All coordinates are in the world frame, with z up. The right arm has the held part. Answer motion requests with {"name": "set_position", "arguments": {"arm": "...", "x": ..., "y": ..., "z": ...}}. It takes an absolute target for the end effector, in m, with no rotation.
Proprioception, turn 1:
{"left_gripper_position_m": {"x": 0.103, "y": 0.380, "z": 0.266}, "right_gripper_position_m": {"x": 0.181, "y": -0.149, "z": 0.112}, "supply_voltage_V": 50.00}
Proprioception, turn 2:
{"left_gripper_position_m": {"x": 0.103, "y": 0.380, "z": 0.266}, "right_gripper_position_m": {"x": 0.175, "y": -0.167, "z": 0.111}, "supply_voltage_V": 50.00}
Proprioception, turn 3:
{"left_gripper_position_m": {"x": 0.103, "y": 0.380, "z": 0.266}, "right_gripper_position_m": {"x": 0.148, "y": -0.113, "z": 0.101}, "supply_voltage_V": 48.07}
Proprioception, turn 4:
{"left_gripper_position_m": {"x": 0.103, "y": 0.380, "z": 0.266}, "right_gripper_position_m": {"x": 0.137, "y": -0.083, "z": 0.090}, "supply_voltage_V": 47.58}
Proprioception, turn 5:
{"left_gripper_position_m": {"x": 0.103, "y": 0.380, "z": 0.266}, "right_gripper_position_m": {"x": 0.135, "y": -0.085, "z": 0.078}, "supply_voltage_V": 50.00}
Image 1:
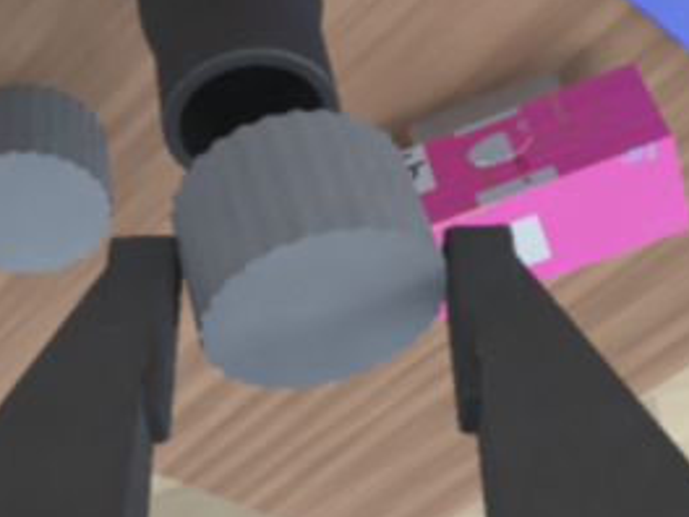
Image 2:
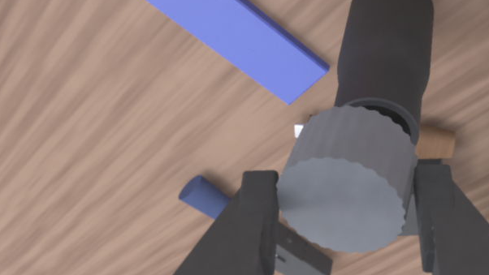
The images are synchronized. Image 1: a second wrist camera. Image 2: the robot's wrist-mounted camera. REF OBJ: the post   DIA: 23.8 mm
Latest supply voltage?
50.00 V
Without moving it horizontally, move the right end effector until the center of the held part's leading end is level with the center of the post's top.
{"name": "set_position", "arguments": {"arm": "right", "x": 0.135, "y": -0.085, "z": 0.066}}
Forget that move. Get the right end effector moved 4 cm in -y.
{"name": "set_position", "arguments": {"arm": "right", "x": 0.135, "y": -0.125, "z": 0.078}}
